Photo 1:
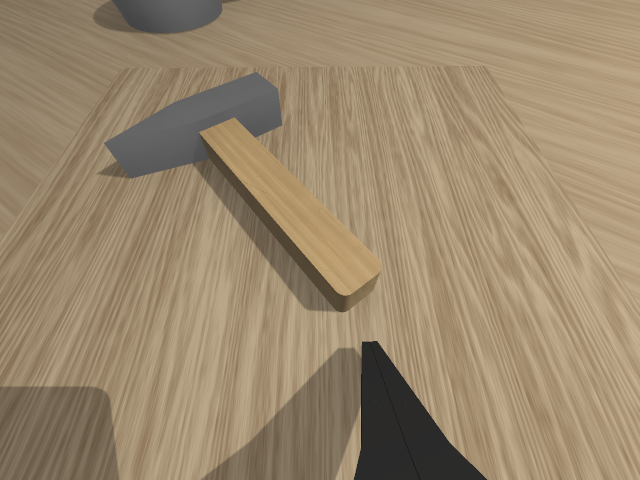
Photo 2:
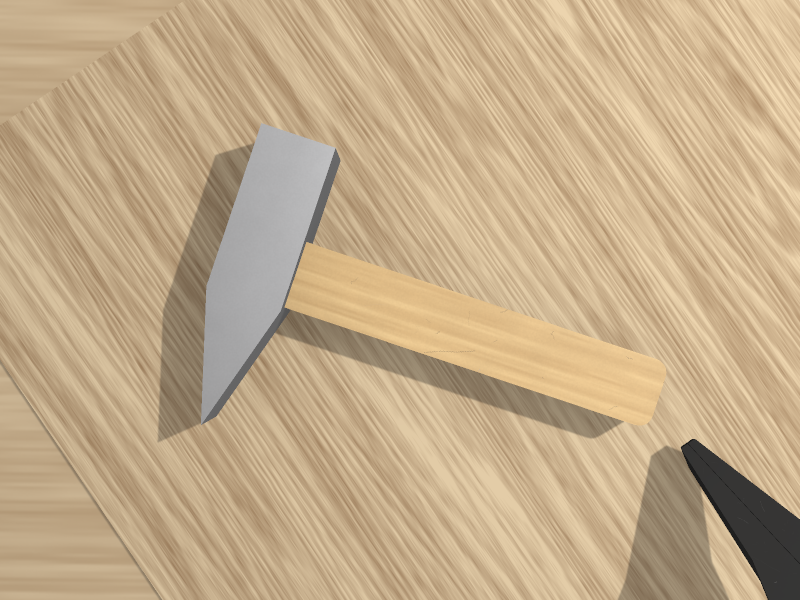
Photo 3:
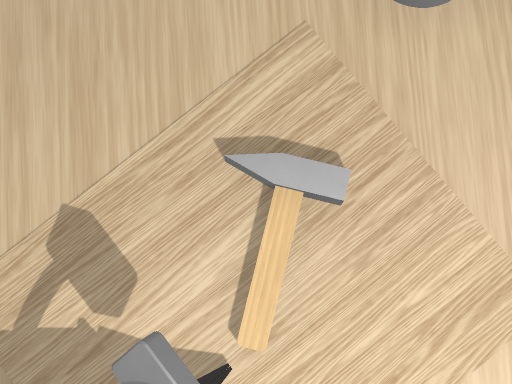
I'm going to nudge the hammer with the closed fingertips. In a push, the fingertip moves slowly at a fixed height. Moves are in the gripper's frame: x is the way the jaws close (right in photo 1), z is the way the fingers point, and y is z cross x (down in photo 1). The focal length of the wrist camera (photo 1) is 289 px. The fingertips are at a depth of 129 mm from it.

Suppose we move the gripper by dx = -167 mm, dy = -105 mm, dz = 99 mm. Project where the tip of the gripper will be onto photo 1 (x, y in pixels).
[114, 146]

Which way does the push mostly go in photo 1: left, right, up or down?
left

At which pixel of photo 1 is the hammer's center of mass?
[219, 126]

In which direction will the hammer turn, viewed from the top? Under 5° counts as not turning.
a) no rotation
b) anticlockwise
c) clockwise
c

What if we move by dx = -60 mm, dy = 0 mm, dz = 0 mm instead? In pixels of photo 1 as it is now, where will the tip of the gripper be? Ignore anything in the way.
[235, 357]

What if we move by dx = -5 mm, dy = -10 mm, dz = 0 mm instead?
[357, 335]
